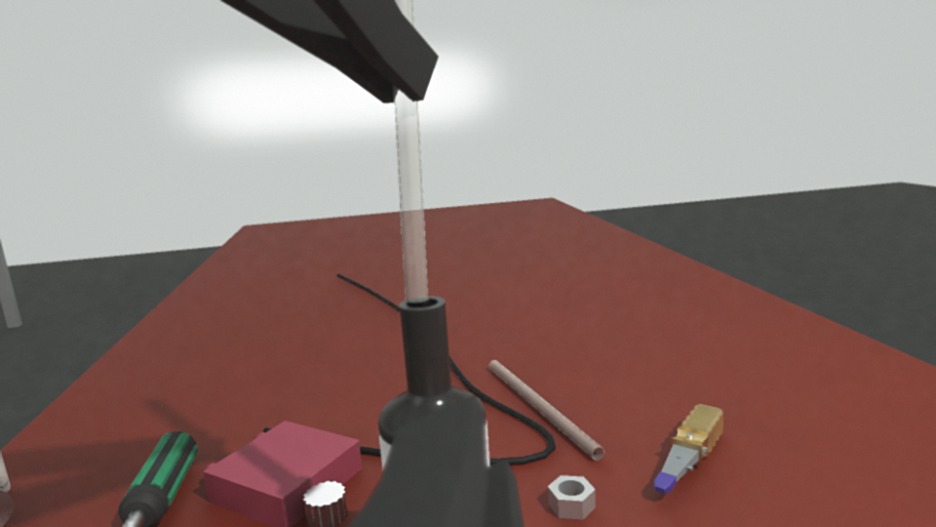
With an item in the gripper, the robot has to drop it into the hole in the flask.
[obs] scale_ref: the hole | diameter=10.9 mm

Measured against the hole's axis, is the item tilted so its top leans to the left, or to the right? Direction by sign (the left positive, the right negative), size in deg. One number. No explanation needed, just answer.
-2

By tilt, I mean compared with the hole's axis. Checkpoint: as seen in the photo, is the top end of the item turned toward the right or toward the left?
right

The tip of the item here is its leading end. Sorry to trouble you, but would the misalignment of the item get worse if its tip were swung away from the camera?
No

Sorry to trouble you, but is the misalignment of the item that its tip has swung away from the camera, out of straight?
No

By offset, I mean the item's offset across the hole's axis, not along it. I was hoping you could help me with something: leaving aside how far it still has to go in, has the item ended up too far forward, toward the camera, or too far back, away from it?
back

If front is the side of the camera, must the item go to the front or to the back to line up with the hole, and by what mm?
To the front, 2 mm.
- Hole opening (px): (422, 302)
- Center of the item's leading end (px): (416, 299)
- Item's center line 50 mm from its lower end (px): (408, 152)
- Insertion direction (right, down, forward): [0.07, 0.97, 0.24]
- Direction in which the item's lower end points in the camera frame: [0.04, 0.99, 0.15]
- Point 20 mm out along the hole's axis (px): (417, 245)

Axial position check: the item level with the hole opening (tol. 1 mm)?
Yes
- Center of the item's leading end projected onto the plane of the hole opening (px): (416, 301)
